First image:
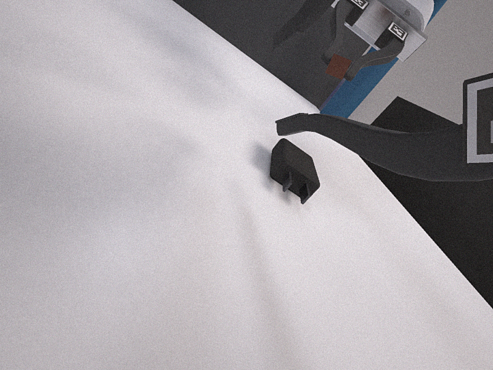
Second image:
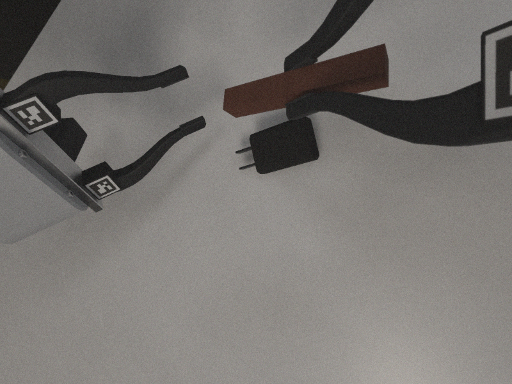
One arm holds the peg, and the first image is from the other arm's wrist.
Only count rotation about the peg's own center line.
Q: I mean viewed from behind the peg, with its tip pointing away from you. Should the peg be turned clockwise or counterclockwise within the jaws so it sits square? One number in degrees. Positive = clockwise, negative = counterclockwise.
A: -14

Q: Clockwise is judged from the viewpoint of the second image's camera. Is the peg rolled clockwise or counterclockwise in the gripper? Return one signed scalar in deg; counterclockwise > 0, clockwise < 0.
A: -14

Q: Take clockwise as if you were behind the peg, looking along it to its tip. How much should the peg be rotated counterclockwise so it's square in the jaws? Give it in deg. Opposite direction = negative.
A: +14

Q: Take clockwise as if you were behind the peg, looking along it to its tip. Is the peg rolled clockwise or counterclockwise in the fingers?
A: Clockwise
